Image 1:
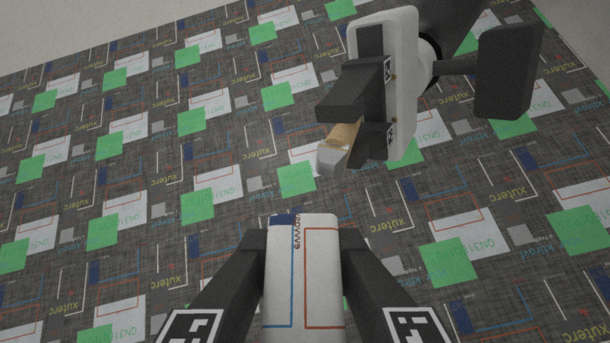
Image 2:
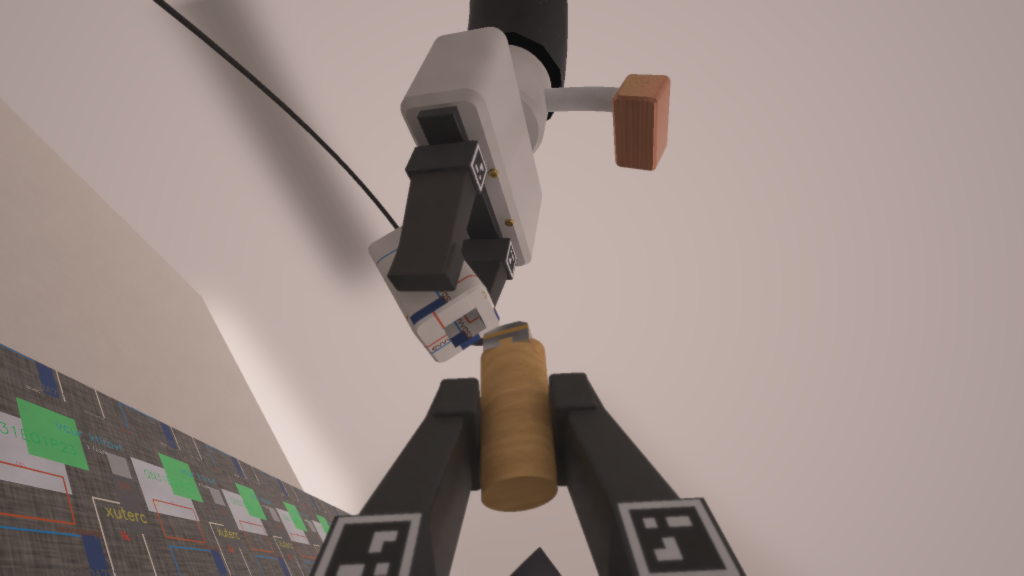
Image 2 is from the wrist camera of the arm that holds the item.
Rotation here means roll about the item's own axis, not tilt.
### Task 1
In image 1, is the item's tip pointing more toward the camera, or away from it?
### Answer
toward
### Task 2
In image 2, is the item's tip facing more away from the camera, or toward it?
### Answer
away
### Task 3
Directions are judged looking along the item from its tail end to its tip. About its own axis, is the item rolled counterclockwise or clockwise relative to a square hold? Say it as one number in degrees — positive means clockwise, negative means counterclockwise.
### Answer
-15
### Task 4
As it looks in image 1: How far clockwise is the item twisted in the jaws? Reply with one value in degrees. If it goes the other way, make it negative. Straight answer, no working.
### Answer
15
